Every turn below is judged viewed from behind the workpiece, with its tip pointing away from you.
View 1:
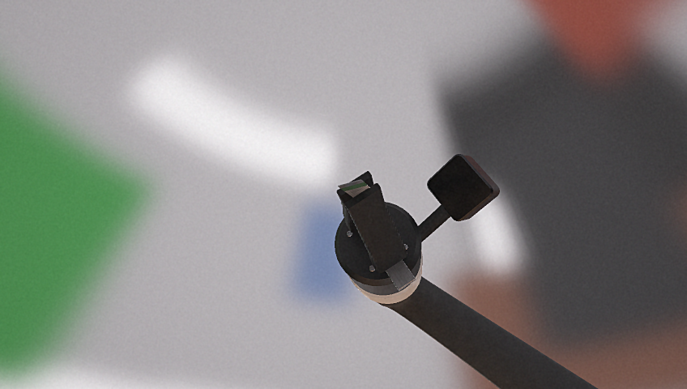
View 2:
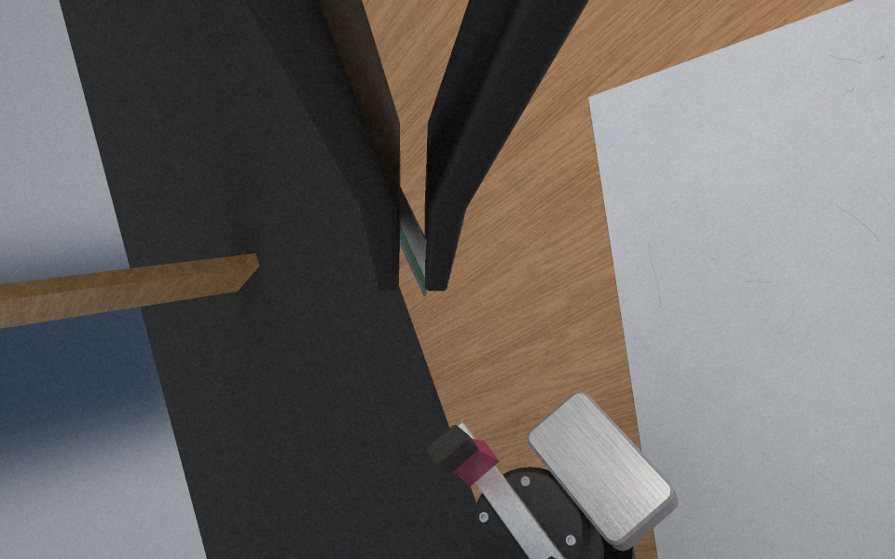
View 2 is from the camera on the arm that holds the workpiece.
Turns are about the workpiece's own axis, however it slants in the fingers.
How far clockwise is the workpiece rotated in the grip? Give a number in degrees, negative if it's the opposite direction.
-24

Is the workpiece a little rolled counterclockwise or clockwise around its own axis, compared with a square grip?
Counterclockwise
